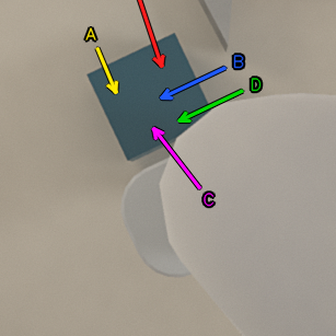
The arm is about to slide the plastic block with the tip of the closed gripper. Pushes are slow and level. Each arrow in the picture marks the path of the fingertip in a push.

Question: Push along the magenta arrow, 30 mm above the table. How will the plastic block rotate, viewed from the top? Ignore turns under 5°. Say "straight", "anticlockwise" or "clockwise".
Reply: clockwise
